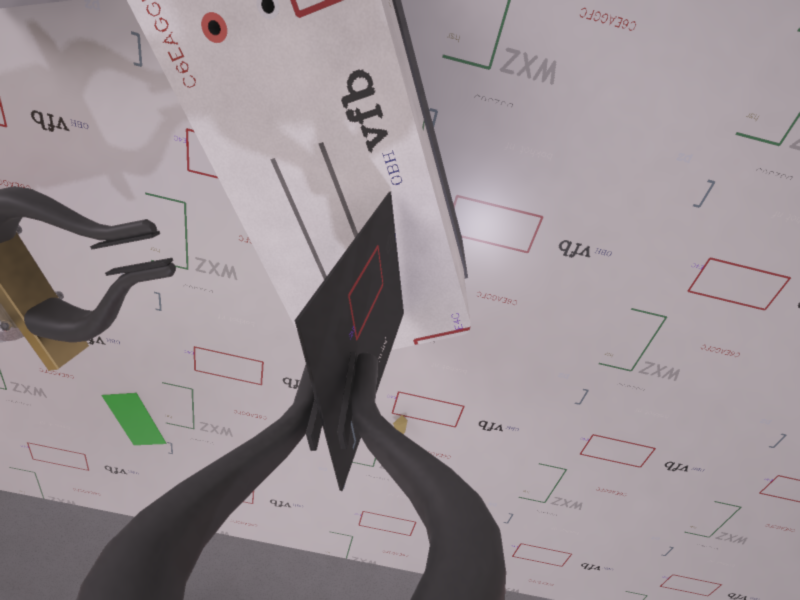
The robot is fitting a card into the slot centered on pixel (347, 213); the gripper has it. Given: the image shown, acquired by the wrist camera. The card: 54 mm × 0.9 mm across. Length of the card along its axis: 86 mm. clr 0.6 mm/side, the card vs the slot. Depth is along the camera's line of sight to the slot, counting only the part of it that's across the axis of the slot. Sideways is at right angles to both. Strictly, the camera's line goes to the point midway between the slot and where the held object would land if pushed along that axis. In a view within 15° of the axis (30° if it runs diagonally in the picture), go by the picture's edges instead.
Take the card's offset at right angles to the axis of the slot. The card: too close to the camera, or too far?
Too far
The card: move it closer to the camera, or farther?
Closer
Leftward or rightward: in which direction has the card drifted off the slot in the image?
Rightward
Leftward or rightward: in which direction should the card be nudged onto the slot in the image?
Leftward
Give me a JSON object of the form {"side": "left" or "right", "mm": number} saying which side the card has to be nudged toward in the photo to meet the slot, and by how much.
{"side": "left", "mm": 24.0}
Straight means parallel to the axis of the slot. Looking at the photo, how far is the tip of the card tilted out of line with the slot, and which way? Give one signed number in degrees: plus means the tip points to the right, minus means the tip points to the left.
6°
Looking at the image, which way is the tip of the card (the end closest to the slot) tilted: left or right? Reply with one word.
right
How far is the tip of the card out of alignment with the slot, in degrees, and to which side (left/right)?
6 degrees, right
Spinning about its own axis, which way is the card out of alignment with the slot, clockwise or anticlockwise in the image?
It's out clockwise.
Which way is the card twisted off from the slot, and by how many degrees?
Clockwise, 12°
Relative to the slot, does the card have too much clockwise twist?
Yes.
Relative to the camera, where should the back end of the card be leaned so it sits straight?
Toward the camera
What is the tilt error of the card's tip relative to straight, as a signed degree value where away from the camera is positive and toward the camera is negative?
-4°
